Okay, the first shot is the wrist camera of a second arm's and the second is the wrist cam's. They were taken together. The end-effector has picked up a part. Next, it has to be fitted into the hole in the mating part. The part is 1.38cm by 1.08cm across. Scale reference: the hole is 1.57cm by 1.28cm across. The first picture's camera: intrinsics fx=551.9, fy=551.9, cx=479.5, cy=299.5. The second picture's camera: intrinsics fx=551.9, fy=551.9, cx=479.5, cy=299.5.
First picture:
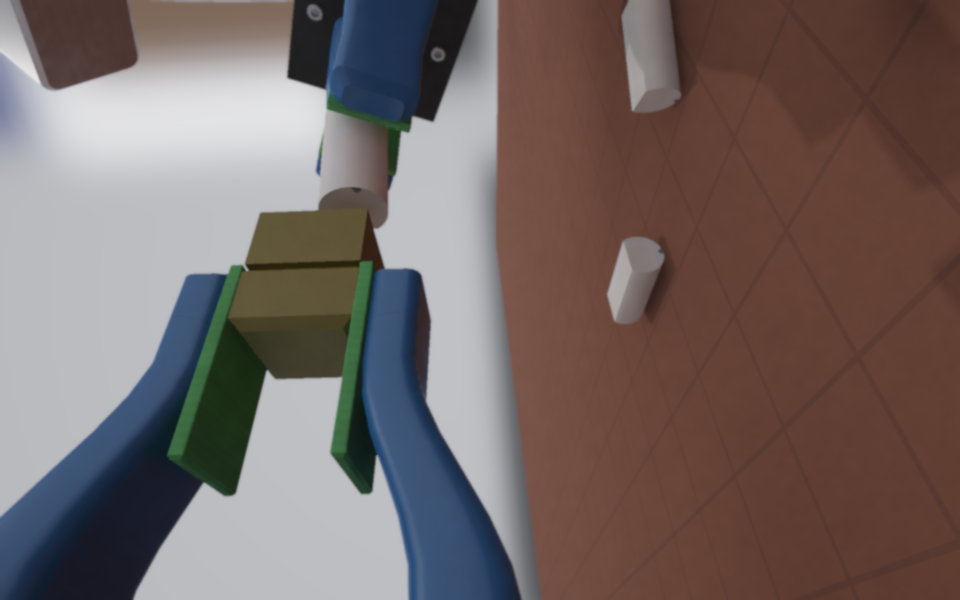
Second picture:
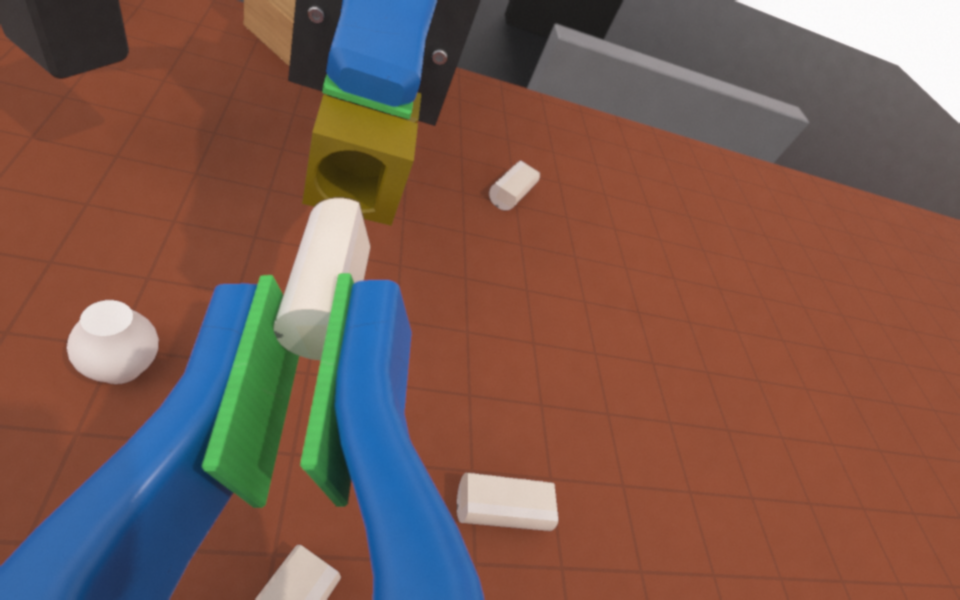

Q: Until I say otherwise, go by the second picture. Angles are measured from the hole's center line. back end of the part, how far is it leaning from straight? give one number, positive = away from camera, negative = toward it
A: -5°
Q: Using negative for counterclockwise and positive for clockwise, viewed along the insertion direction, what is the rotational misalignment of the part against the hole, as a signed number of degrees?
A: -23°
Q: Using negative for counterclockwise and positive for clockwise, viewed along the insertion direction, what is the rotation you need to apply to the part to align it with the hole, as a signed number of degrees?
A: +23°
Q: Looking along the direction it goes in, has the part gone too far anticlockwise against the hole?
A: Yes
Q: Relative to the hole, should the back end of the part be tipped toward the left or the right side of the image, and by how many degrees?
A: Toward the right side, 2 degrees
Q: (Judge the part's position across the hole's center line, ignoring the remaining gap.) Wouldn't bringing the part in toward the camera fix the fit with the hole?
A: Yes
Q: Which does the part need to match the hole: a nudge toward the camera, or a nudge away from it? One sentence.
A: It needs a nudge toward the camera.
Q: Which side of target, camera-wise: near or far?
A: Far.
